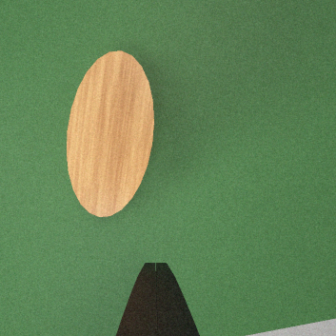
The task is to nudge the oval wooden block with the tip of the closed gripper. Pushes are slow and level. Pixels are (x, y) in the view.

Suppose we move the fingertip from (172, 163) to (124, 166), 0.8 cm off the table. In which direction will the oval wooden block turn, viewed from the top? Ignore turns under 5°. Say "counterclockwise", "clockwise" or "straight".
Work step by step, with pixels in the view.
In the view, it goes mostly left.
The center of mass is at (112, 137).
The push's line passes below the center of mass.
Pushing left, below the center of mass, turns it clockwise.
Answer: clockwise
